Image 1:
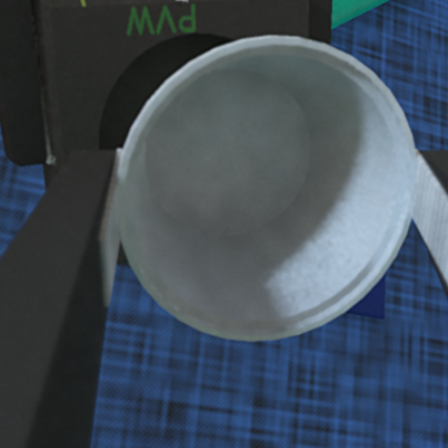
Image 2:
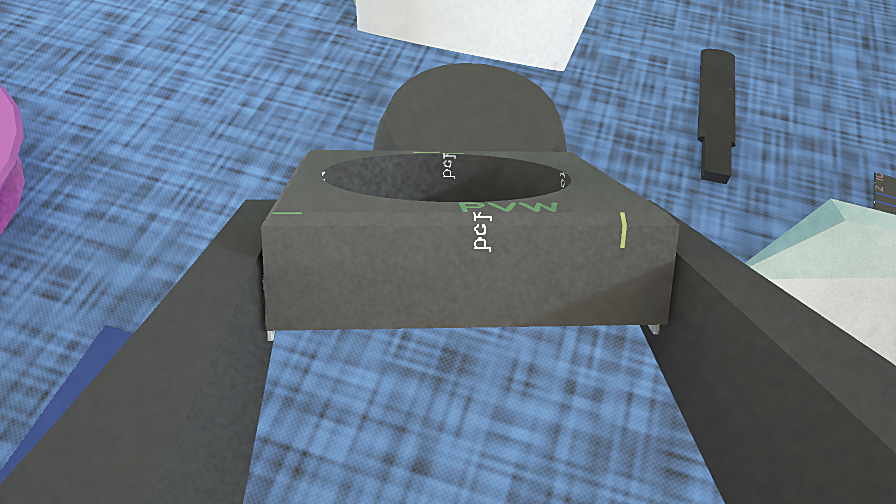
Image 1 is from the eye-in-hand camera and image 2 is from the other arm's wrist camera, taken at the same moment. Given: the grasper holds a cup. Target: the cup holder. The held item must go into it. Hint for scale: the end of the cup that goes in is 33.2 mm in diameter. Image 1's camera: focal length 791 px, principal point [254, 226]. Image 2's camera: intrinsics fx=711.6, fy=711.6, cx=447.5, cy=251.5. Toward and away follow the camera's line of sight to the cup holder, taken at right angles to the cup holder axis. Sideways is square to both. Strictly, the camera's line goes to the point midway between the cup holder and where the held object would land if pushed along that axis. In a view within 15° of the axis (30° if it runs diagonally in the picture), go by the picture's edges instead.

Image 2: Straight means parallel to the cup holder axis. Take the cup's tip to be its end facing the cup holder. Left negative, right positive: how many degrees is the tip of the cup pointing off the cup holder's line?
-10°
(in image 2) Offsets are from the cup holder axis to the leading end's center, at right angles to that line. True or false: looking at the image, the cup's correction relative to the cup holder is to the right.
False
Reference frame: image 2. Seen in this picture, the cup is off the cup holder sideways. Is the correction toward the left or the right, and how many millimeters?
Toward the left, 2.0 mm
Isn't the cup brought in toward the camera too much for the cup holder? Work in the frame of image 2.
Yes
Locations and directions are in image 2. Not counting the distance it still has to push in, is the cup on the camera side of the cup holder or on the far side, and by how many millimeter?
On the camera side, 1.3 mm.
